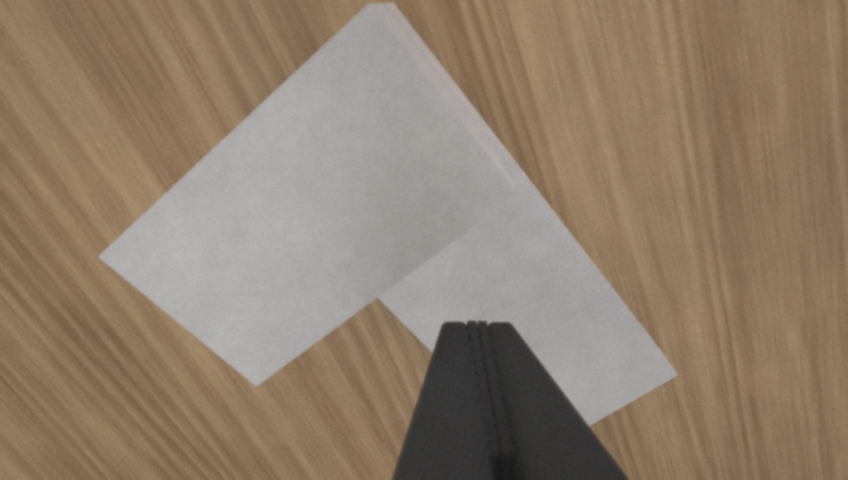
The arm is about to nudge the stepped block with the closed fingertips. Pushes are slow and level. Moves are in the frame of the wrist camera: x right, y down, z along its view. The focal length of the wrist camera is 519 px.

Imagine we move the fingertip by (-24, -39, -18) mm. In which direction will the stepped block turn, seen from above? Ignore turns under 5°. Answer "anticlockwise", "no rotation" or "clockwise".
no rotation
